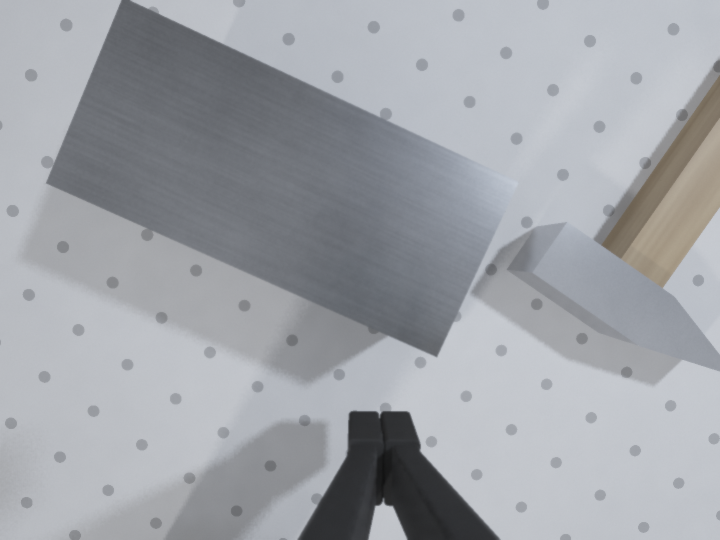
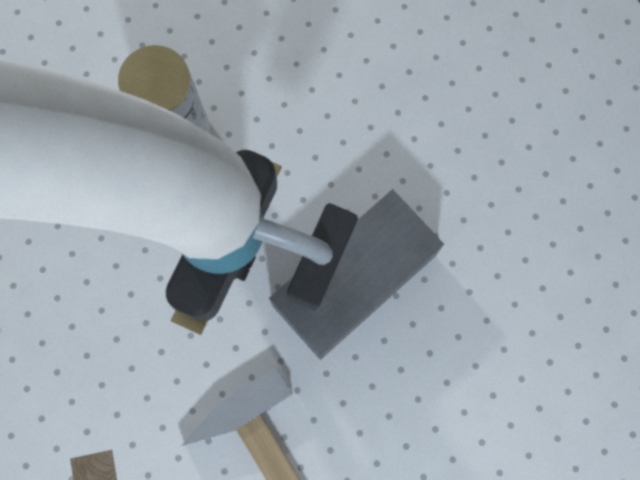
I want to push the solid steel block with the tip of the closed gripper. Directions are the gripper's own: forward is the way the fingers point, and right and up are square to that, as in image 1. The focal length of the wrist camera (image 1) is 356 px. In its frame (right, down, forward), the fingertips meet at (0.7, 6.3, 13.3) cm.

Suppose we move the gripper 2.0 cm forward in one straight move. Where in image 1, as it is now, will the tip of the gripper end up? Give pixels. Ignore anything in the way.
(376, 415)

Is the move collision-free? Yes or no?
Yes

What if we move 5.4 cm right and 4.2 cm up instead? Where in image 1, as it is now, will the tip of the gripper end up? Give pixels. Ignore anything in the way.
(527, 328)
